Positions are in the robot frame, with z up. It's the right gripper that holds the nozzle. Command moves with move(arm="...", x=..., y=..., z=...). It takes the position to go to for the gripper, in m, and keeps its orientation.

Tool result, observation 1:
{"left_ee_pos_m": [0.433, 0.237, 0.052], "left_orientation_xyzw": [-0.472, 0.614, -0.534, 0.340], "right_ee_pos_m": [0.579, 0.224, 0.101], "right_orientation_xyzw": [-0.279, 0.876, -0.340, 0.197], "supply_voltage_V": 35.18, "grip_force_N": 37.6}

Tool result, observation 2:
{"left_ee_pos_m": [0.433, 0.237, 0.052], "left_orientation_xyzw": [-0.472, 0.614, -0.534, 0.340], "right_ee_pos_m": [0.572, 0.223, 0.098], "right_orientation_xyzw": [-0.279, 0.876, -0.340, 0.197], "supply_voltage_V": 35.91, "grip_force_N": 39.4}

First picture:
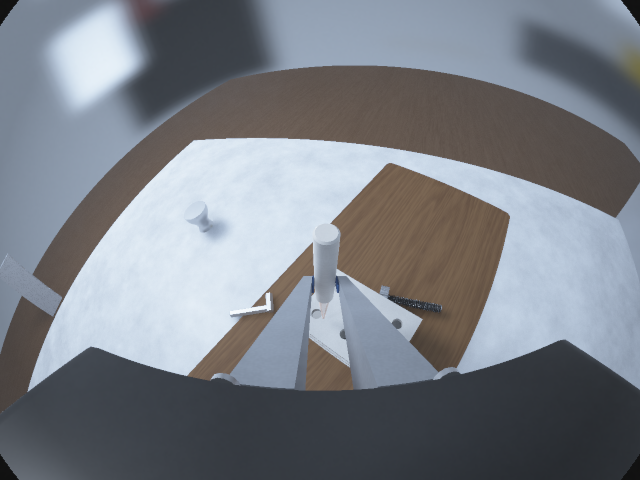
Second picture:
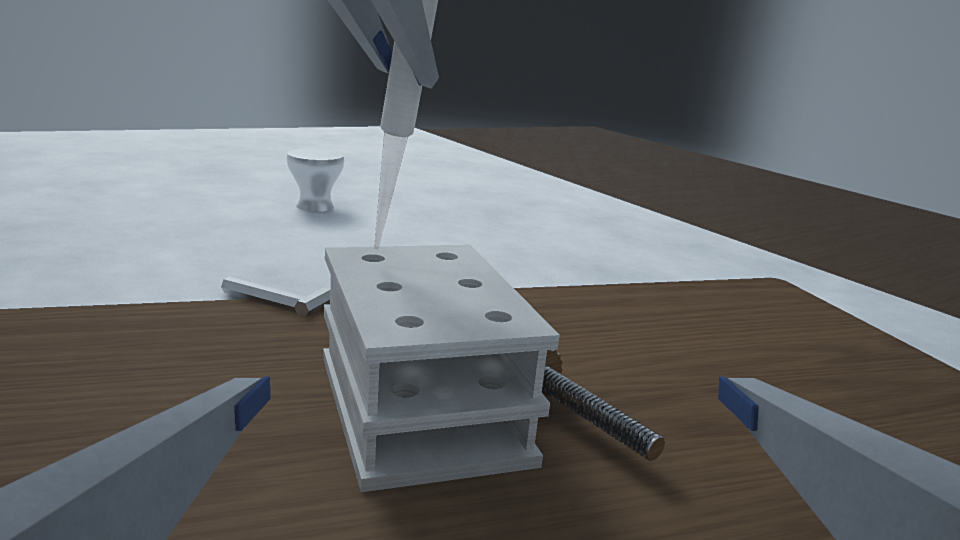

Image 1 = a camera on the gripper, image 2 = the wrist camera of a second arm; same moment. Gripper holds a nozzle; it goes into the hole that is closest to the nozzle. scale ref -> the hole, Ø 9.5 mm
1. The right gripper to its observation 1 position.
move(arm="right", x=0.579, y=0.224, z=0.101)
